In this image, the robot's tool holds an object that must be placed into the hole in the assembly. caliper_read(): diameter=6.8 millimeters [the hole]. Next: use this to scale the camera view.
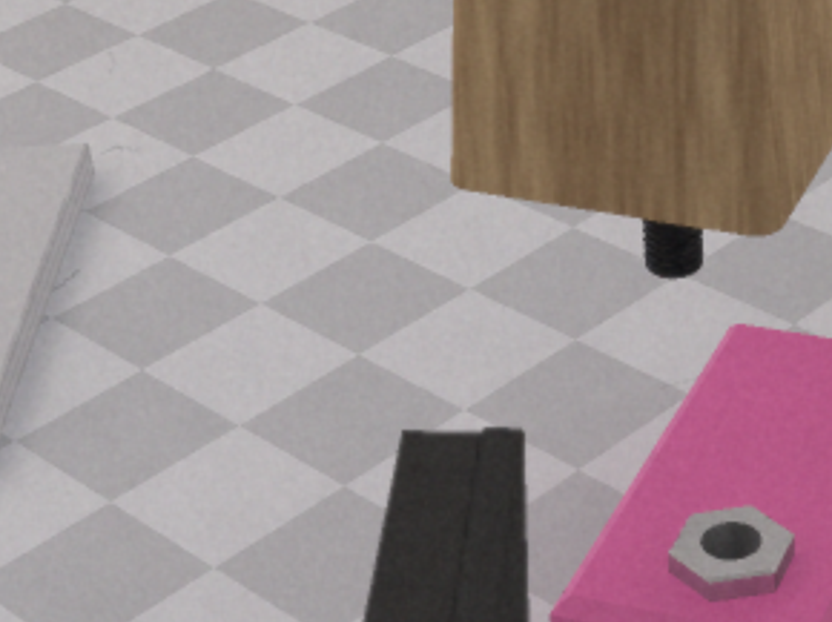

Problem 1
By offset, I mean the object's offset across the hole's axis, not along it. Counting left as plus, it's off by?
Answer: 4.3 mm
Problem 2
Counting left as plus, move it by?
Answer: -4.3 mm
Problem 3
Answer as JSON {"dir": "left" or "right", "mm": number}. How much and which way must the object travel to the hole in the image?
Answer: {"dir": "right", "mm": 4.3}
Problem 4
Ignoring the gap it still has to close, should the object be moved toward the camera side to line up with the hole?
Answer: No
